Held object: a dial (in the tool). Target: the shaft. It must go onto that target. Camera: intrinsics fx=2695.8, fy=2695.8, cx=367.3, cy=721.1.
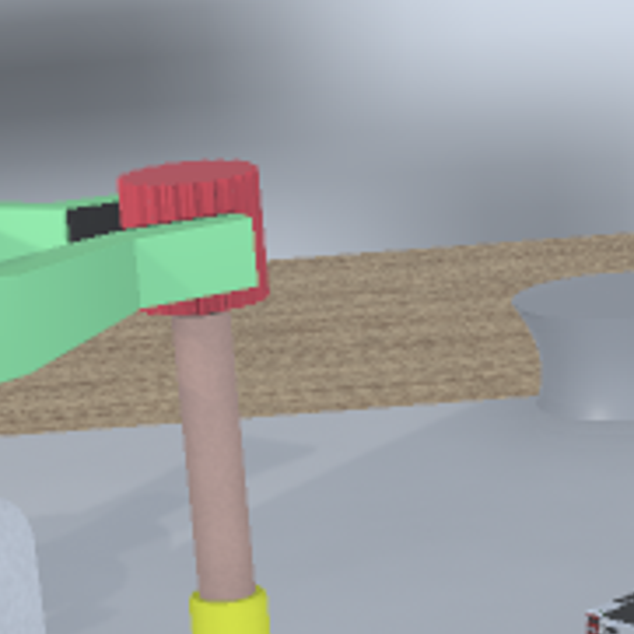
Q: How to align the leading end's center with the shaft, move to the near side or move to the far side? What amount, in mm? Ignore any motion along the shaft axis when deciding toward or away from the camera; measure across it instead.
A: Unclear from this view: probably between 4 mm to the near side and 6 mm to the far side. A closer look or another angle would help.
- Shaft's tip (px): (200, 310)
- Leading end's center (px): (200, 300)
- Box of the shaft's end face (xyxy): [171, 303, 229, 317]
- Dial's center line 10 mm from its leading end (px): (192, 227)
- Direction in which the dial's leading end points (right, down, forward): [0.08, 0.93, 0.36]
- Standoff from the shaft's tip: 2 mm
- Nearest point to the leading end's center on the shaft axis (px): (198, 296)
